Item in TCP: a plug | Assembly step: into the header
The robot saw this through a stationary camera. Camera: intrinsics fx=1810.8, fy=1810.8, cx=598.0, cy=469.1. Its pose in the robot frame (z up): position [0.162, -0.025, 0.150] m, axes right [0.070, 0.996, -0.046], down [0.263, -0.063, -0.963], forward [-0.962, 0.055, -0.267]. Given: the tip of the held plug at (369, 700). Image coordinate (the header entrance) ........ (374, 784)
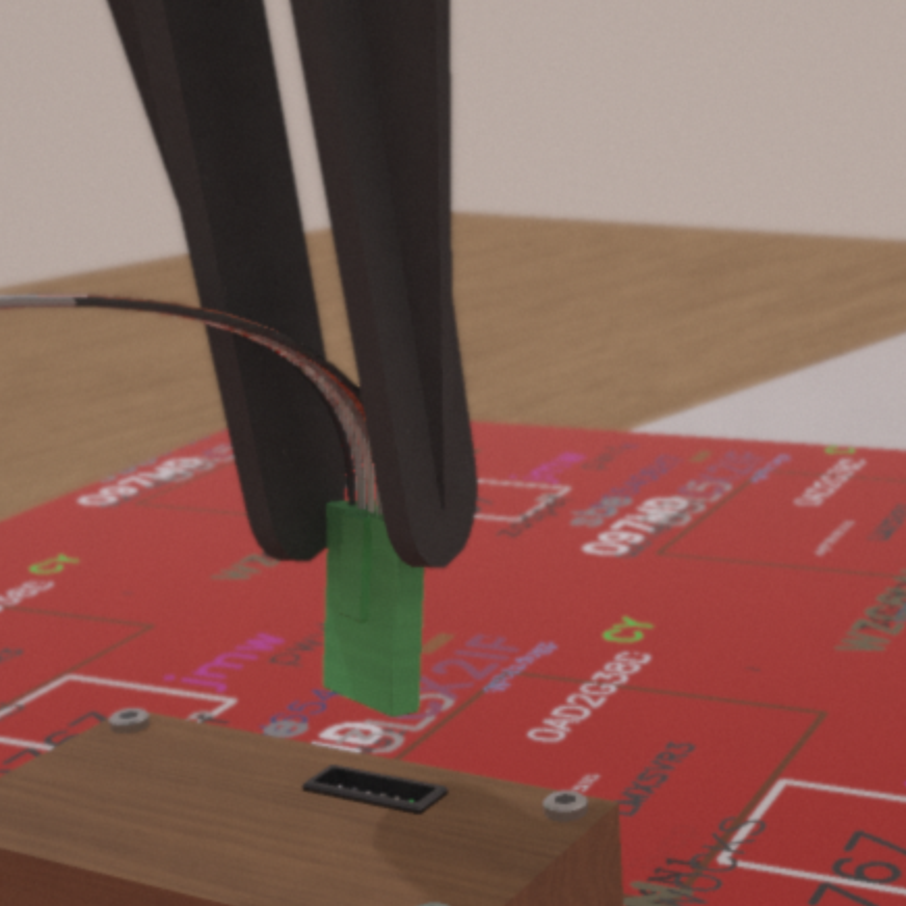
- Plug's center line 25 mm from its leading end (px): (375, 529)
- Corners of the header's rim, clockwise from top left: (311, 781), (333, 767), (437, 787), (417, 802)
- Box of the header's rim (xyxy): [311, 767, 437, 802]
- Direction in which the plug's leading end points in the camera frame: [-0.05, 0.99, 0.15]
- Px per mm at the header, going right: 7.0
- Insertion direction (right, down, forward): [0.05, 0.96, 0.27]
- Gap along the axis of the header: 12.1 mm
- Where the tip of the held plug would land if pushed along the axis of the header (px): (376, 777)
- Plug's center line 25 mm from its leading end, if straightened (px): (355, 534)
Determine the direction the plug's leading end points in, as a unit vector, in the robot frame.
[0.11, -0.11, -0.99]
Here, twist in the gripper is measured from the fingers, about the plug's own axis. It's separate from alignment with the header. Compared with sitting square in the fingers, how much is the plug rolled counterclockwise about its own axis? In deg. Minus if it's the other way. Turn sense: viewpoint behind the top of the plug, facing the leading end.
-27.0
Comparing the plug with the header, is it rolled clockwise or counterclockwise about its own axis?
Clockwise
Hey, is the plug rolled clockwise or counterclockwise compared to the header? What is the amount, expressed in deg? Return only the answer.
Clockwise, 21.3°
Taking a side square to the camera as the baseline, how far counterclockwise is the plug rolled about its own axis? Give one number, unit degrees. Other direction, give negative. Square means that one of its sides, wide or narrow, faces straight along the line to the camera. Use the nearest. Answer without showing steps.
+34.3
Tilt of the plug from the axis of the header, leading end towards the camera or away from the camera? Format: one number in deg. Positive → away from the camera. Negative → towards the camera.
-5.8
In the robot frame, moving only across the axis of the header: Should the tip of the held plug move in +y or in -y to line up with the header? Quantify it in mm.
-y, 0.2 mm
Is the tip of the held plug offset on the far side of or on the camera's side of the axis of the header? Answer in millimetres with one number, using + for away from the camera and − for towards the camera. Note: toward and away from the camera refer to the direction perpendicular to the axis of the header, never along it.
+2.4
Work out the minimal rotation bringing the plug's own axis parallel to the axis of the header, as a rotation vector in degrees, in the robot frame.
[6, 6, 0]
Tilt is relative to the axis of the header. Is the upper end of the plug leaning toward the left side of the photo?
No
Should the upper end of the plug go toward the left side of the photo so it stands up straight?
Yes
